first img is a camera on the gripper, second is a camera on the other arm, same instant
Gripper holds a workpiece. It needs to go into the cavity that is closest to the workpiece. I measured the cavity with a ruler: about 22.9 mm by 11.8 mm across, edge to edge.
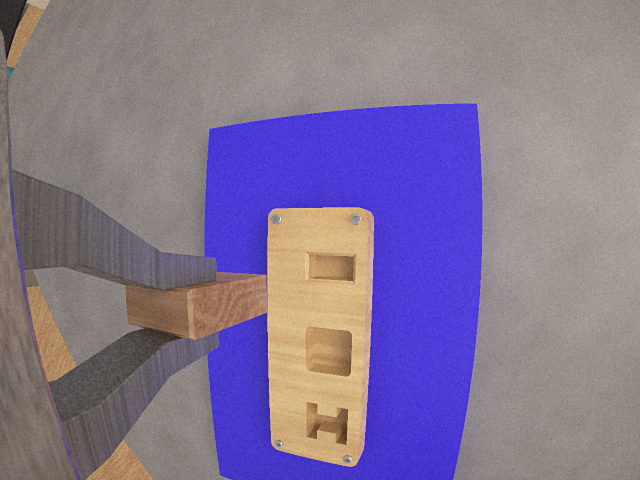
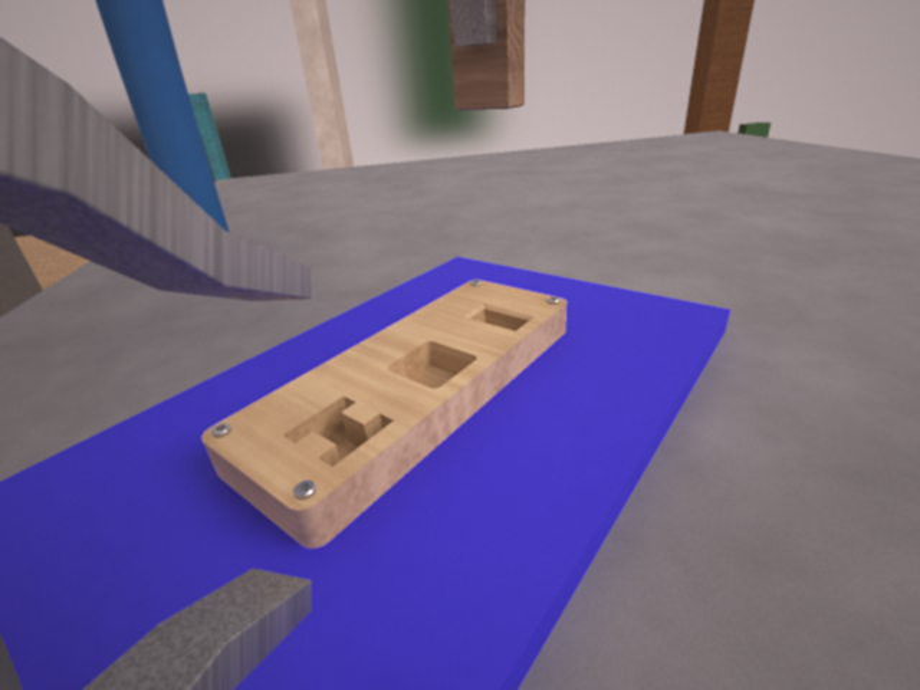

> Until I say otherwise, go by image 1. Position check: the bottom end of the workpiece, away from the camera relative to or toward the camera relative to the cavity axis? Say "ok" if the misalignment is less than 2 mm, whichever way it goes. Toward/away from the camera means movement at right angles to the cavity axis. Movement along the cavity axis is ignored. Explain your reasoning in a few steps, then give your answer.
Image 1: leading end at (235, 290), cavity at (329, 267)
Image 2: leading end at (489, 108), cavity at (498, 316)
Let g be the gap along the axis, d the offset away from image 1's camera, and s the offset downward in image 1
s ≈ -0.3 mm
In image 1 it looks 27.3 mm out along the axis: 0.34 g + 0.94 d = 27.3
In image 2 it looks 69.8 mm out along the axis: 0.9 g + 0.14 d - 0.42 s = 69.8
Solving: g = 77.2 mm, d = 1.1 mm
Answer: ok
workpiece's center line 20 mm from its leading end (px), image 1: (188, 301)
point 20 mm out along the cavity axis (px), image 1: (314, 271)
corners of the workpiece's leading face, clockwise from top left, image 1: (207, 273), (265, 277), (266, 309), (208, 302)
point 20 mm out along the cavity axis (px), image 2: (497, 271)
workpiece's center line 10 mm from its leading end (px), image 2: (488, 74)
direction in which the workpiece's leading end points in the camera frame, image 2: [0.07, 0.87, 0.49]
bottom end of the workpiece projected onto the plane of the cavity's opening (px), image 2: (496, 316)
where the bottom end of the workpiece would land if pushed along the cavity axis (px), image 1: (327, 267)
